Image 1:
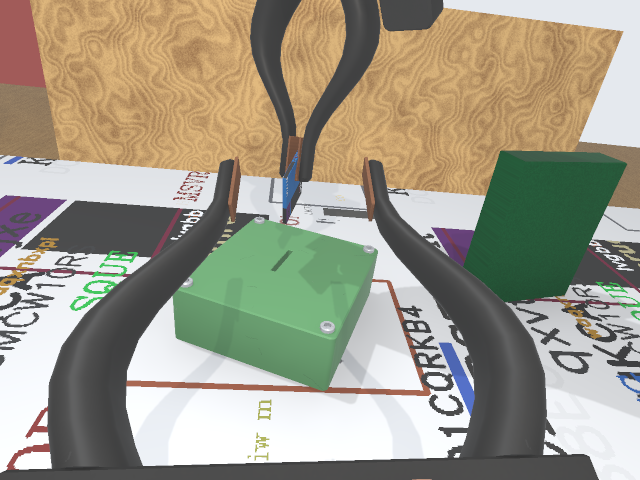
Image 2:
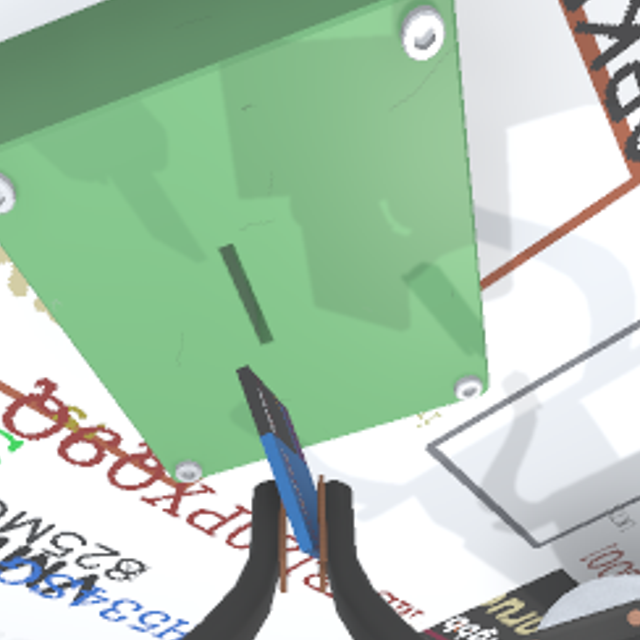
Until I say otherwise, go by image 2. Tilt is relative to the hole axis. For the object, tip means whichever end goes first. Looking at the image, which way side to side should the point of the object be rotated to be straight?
Right
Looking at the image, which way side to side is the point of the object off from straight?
Left
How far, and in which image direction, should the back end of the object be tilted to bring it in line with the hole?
10° to the left
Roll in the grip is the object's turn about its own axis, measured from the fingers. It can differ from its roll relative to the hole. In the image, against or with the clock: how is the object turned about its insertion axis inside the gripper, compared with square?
against the clock
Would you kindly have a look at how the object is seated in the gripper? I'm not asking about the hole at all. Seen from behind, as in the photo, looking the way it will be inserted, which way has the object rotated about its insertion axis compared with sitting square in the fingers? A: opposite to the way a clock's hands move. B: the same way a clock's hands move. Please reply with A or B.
A
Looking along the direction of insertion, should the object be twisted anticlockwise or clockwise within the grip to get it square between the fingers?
clockwise
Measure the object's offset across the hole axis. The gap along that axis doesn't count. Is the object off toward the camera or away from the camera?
toward the camera
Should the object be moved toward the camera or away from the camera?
away from the camera
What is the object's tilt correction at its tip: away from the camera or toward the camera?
The tip needs 21° away from the camera.
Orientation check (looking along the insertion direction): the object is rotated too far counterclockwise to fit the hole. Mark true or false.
True
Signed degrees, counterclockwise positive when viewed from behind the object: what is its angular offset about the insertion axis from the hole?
+4
